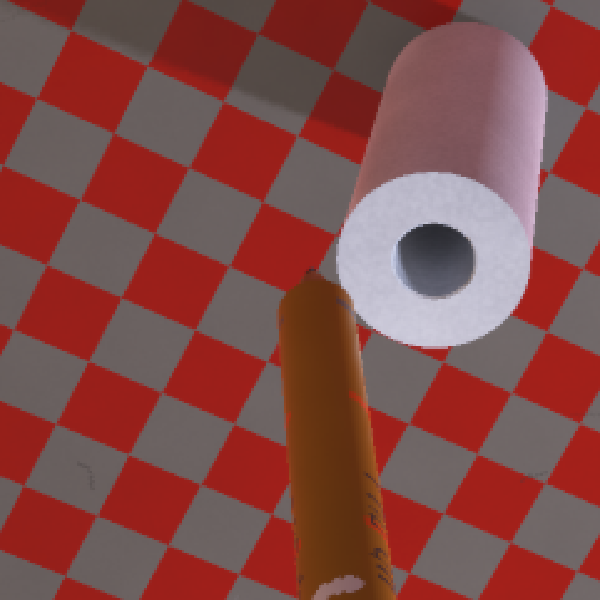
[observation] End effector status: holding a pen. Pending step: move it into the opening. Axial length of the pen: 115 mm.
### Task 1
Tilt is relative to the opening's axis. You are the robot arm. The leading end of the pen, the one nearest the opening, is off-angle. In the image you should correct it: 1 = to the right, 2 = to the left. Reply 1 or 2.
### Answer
1
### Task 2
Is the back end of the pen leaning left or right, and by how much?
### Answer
Right, 10°
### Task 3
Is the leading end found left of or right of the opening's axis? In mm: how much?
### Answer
Left, 13.1 mm
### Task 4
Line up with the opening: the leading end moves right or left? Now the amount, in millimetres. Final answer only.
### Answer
Right, 13.1 mm
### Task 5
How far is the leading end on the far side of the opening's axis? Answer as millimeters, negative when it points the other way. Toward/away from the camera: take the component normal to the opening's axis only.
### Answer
-8.0
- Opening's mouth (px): (434, 260)
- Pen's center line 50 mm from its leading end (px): (337, 505)
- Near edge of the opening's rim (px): (443, 225)
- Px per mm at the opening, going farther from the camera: 7.5
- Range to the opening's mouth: 28.5 cm
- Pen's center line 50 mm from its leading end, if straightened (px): (236, 504)
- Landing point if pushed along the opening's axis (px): (341, 177)
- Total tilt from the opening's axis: 10°
